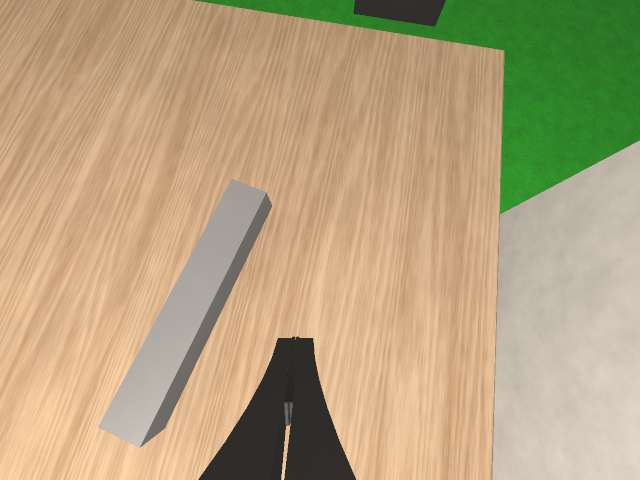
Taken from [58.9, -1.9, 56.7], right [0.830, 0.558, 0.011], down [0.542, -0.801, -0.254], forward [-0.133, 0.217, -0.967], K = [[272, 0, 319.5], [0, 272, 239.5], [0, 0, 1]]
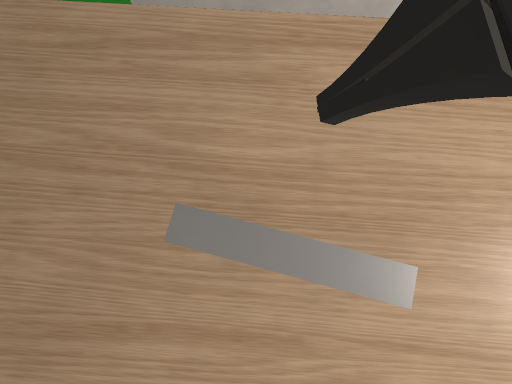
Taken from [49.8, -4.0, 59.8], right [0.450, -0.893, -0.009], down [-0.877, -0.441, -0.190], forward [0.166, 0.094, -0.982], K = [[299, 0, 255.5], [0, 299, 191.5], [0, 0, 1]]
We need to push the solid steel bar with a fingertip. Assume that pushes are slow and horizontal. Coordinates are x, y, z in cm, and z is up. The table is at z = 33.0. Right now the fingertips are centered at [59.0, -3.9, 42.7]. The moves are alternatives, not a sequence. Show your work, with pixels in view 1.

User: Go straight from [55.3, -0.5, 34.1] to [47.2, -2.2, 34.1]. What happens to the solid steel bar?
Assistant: Center of mass: [199, 297]
Path: [290, 271] to [202, 235]
Looking along the push, its line passes 4.7 cm right of the center of mass.
Pushing on the right turns it counterclockwise.
Answer: It slides, and turns counterclockwise by about 25° (seen from above).

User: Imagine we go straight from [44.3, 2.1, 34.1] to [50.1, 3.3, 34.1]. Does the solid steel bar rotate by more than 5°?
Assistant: Center of mass: [199, 297]
Path: [209, 180] to [267, 203]
Looking along the push, its line passes 9.5 cm left of the center of mass.
Pushing on the left turns it clockwise.
Answer: Yes.

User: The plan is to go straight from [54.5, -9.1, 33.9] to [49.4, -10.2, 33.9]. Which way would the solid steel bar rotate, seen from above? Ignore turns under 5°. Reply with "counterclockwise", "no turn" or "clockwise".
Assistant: Center of mass: [199, 297]
Path: [218, 357] to [159, 331]
Looking along the push, its line passes 3.6 cm left of the center of mass.
Pushing on the left turns it clockwise.
Answer: clockwise

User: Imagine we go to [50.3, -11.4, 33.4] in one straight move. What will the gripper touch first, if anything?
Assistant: Path of the gripper's tip: [296, 346] to [160, 351]
Height above the table: 9.7 cm to 0.4 cm
After 10.3 cm, a finger hits the solid steel bar at [185, 356].
Answer: The solid steel bar

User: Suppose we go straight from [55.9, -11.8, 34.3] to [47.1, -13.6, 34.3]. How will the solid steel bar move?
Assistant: Center of mass: [199, 297]
Path: [207, 402] to [103, 353]
Looking along the push, its line passes 6.5 cm left of the center of mass.
Pushing on the left turns it clockwise.
Answer: It slides, and turns clockwise by about 35° (seen from above).
